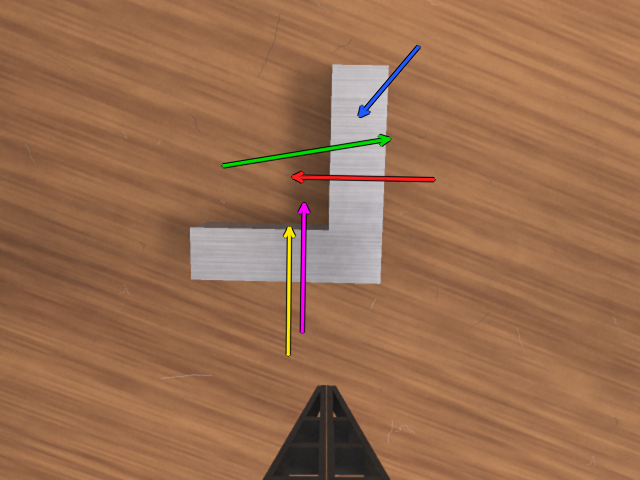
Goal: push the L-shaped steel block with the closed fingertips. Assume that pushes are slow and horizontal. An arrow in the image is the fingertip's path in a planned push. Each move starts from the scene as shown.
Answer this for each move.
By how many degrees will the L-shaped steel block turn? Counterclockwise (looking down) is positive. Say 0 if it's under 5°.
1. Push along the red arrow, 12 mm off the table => 24
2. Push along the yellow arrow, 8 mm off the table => -6
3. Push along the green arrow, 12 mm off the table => -27
